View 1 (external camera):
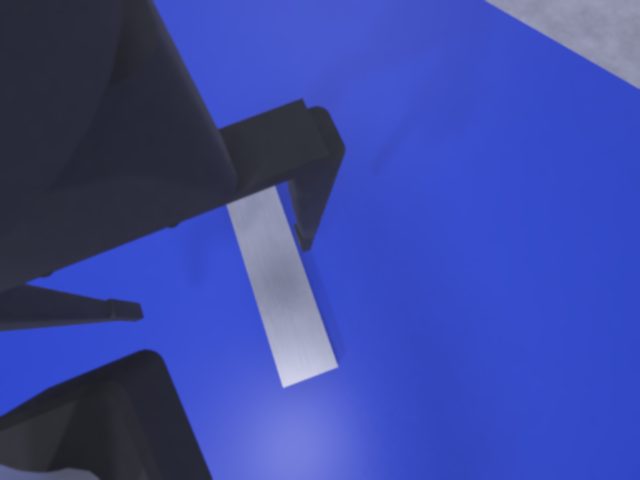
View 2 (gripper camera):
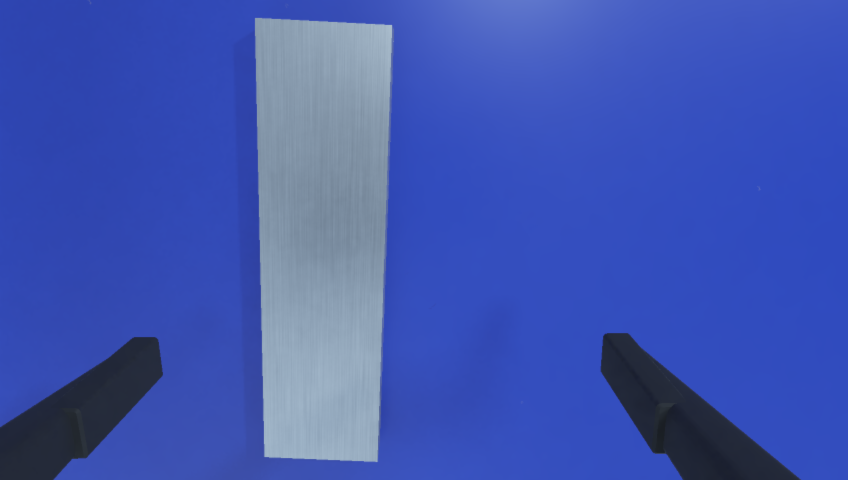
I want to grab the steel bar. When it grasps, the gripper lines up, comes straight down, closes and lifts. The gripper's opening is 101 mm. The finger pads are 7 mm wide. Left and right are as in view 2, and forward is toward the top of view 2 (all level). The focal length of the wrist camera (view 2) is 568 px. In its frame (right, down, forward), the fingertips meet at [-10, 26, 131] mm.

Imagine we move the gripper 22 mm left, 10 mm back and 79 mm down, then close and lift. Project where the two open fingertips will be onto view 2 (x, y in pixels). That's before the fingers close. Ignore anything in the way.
[201, 287] and [474, 284]

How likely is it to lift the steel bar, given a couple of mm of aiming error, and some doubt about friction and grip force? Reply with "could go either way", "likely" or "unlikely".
could go either way
